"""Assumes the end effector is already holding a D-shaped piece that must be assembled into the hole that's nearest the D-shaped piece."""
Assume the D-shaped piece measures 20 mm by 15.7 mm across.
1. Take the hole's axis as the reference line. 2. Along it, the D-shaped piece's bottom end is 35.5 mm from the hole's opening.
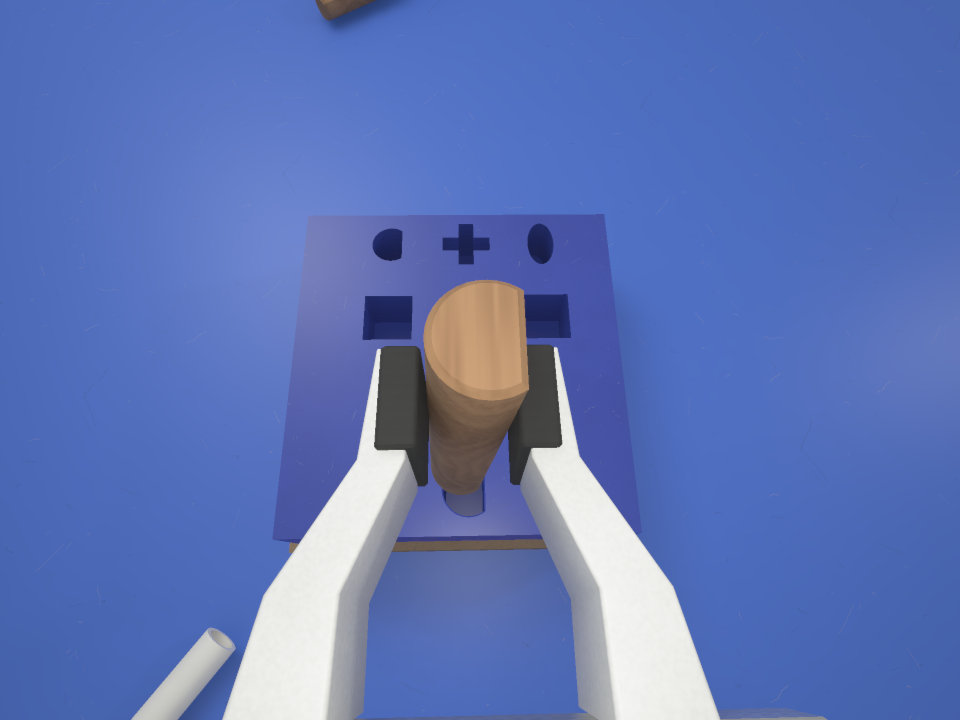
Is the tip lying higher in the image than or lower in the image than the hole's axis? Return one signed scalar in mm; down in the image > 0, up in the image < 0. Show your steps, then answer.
Tip at [460, 465], hole at [468, 489]
Gap along the axis ≈ 35.5 mm
Pushed straight in, it lands at [462, 481]
Its miss has a component of 7.8 px up in the image
Scale that way ≈ 2.57 px/mm
Offset = 7.8 / 2.57 = 3.0 mm
So: -3.0

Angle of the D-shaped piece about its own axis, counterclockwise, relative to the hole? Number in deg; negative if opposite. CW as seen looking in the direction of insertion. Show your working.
Across its tip, its midline runs from [441, 465] to [480, 465]
Matched to the hole, that would run from [441, 465] to [480, 465]
So it's rolled about 0°
So: 0

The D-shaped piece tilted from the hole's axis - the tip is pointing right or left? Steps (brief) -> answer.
Tip at [460, 465]
50 mm back along its center line: [468, 429]
If it were straight, that would be at [457, 429]
The difference has a component of 11.0 px right
At about 3.98 px/mm, that's 11.0 / 3.98 = 2.8 mm
Its rear end leans asin(2.8 / 50) = 3° that way, so its tip points left
So: left

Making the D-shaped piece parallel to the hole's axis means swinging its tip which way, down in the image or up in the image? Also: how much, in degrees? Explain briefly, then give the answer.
Tip at [460, 465]
50 mm back along its center line: [468, 429]
If it were straight, that would be at [457, 429]
The difference has a component of 0.3 px down in the image
At about 3.89 px/mm, that's 0.3 / 3.89 = 0.1 mm
Its rear end leans asin(0.1 / 50) = 0° that way
So: 0°
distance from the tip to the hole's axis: 4.0 mm
